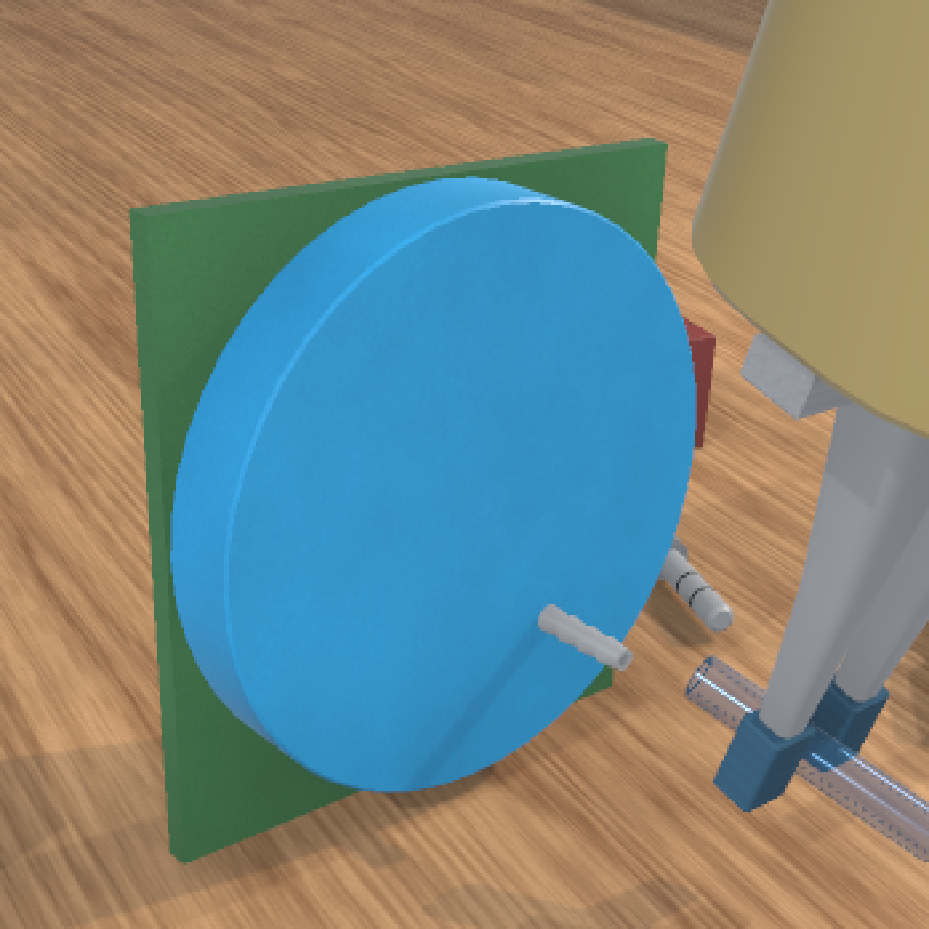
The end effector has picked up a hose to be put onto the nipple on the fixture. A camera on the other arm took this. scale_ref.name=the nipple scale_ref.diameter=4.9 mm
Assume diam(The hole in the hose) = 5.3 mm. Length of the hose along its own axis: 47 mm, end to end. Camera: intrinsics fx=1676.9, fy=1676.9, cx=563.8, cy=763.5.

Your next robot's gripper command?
Swing the hose's back end 6 degrees toward the top of the picture and 21 degrees nearer to the camera, pivoting on its leading end. Move the hose 3.7 mm toward the bottom of the picture and 1.8 mm nearer to the camera. Then push it straight on.
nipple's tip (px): [624, 660]
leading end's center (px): [698, 675]
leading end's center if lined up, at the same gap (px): [682, 692]
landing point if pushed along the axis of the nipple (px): [640, 643]
